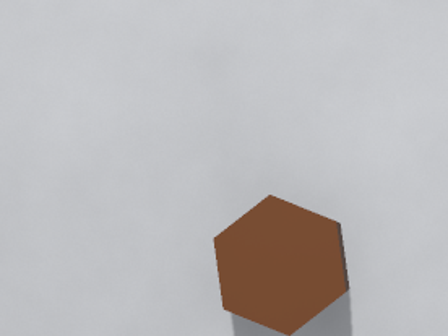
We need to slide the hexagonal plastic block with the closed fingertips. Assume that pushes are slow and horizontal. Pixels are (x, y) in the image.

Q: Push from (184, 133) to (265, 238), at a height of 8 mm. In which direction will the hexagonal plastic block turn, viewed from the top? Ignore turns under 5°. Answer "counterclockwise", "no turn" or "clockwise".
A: no turn
